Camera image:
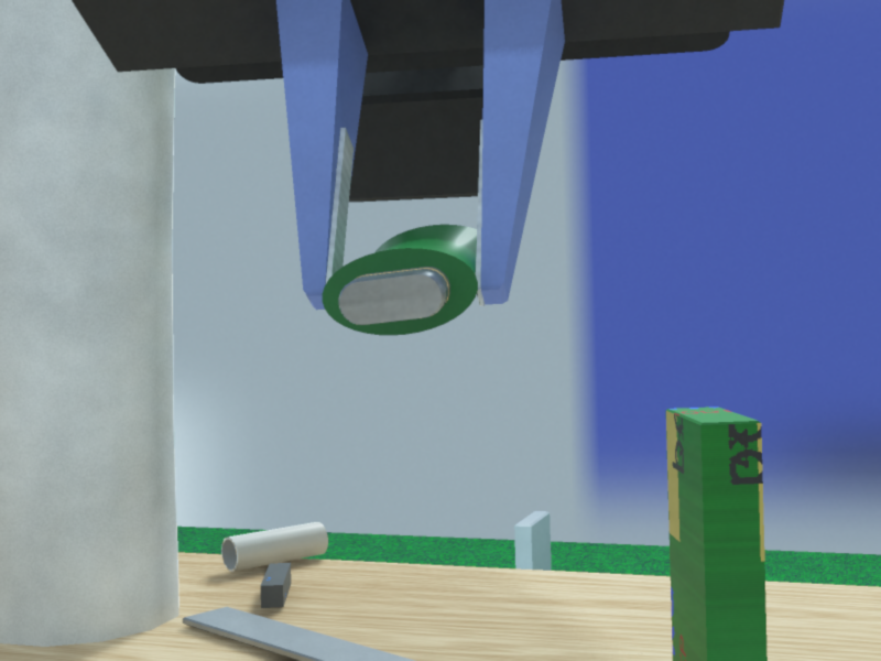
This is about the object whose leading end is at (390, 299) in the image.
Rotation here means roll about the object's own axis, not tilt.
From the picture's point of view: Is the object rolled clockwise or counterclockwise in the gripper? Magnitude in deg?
Counterclockwise, 5°
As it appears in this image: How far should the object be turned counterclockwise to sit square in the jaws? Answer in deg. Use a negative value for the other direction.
-5
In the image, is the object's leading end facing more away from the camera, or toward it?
Toward
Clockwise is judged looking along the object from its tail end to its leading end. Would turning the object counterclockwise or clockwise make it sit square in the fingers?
Counterclockwise
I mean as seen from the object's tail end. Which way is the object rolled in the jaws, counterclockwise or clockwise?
Clockwise
